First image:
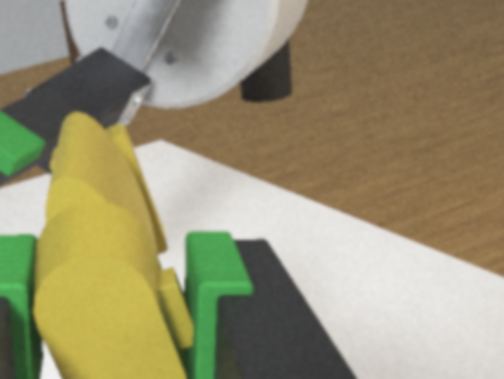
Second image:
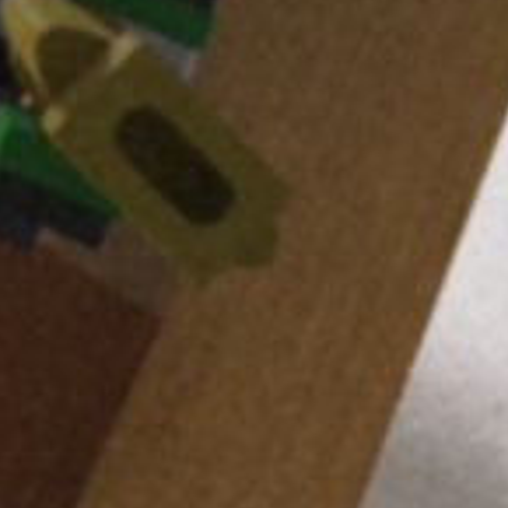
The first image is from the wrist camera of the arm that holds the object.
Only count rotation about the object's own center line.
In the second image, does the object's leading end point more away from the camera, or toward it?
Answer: Toward

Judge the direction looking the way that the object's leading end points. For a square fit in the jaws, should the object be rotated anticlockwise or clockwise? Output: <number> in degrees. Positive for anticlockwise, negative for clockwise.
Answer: -20

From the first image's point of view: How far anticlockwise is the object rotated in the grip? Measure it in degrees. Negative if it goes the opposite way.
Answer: 20

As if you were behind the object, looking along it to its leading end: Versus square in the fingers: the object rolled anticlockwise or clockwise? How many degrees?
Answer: Anticlockwise, 20 degrees

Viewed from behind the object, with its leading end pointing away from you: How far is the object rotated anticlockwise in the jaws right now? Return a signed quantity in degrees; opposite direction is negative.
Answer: 20
